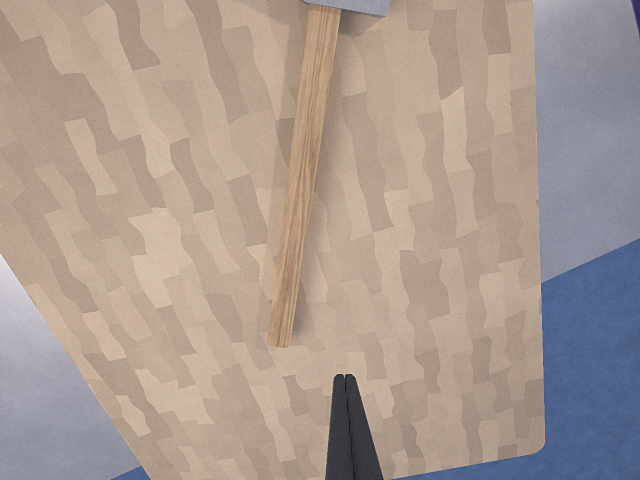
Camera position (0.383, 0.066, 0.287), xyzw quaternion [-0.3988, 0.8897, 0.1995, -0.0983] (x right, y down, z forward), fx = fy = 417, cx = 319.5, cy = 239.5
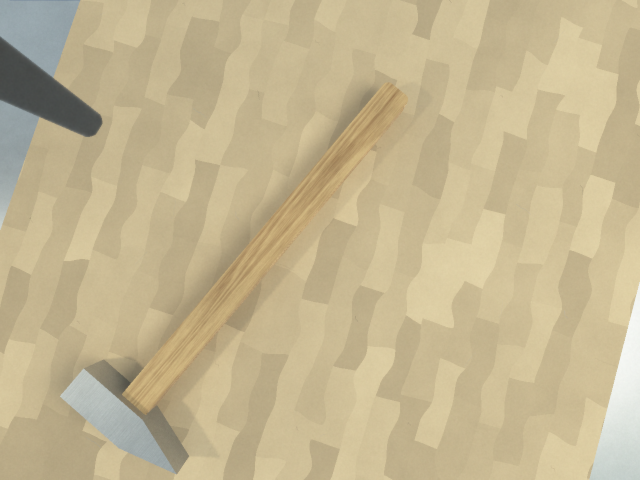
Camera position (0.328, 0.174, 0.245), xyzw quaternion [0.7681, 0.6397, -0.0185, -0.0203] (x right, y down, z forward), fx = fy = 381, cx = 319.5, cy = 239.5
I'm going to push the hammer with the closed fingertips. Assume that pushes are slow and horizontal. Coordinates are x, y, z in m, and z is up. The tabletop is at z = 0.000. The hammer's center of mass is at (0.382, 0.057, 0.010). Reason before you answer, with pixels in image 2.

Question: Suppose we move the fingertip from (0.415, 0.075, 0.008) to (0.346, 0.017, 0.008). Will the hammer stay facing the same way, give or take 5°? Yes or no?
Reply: Center of mass: (148, 382)
Path: (187, 431) to (76, 335)
Looking along the push, its line passes 0.008 m left of the center of mass.
Pushing on the left turns it clockwise.
Answer: No
